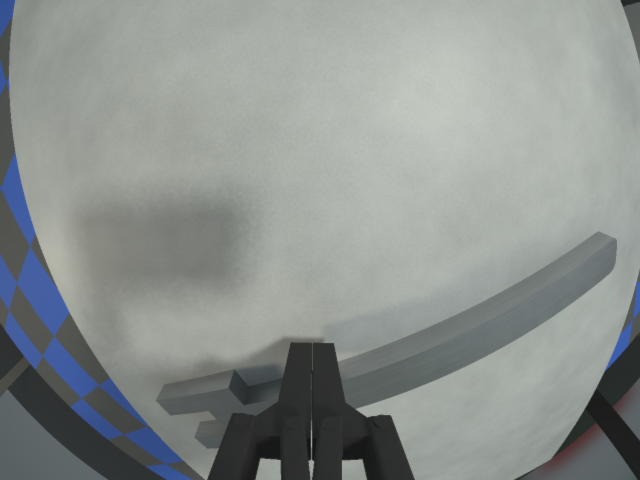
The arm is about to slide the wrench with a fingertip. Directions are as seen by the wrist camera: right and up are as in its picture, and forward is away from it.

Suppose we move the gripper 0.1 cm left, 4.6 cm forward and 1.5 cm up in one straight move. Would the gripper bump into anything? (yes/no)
yes
